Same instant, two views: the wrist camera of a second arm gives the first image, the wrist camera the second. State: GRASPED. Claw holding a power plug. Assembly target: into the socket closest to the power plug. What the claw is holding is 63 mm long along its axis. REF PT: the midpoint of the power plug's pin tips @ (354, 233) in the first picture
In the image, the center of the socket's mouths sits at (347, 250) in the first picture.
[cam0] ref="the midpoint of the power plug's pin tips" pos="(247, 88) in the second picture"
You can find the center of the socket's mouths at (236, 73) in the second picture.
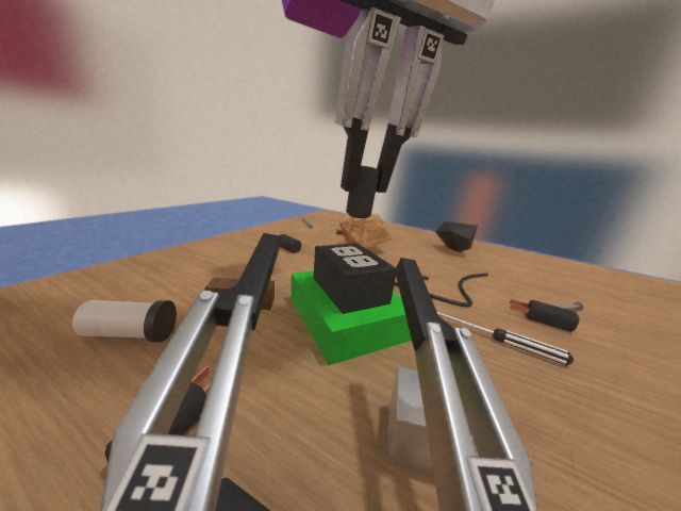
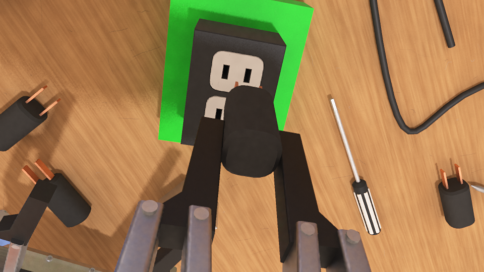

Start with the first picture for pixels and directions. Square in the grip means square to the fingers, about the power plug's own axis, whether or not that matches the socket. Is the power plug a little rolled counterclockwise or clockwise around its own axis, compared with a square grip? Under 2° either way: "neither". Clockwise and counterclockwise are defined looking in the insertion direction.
neither
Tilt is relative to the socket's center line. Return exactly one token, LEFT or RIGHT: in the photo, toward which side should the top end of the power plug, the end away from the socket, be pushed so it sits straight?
LEFT
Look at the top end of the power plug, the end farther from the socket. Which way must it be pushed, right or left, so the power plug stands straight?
Left
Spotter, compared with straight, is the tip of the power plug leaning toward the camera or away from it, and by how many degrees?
Away from the camera, 5°
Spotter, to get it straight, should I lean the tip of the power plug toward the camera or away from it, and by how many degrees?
Toward the camera, 5°
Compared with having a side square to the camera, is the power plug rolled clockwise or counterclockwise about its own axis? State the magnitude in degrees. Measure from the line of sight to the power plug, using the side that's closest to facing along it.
Can't tell exactly from this view: probably between 7° counterclockwise and 42° counterclockwise. I'd look again from closer, or from another side.
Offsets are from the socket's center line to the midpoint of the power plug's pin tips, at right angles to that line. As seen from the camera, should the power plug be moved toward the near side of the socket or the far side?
near
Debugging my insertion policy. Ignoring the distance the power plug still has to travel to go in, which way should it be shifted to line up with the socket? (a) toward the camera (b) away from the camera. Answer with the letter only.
a
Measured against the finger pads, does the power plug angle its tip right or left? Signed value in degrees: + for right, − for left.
0
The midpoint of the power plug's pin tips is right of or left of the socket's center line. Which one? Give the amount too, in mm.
right, 5.8 mm
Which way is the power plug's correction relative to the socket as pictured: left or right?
Left
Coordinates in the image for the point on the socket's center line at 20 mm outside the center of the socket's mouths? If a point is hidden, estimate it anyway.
(349, 231)
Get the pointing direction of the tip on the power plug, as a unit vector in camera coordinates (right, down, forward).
[-0.14, 0.89, 0.44]
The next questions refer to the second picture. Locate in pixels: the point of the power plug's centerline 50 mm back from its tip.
(250, 139)
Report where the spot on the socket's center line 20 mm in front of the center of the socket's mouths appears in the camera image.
(237, 85)
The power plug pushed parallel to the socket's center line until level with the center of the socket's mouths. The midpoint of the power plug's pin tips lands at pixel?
(246, 78)
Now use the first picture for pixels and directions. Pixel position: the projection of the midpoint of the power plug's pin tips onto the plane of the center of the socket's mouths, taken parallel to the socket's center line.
(352, 251)
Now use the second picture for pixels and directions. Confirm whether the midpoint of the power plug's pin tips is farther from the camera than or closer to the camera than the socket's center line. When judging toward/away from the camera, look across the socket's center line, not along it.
farther
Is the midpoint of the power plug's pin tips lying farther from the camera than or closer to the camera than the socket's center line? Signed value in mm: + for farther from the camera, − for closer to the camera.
3.1
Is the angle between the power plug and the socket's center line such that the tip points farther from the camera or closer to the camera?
closer
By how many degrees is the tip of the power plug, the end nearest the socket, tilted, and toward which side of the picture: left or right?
2° to the right
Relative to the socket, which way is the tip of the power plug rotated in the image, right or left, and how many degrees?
Right, 2 degrees
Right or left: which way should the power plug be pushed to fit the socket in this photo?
It should be pushed to the left.
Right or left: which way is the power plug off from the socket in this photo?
It's off to the right.
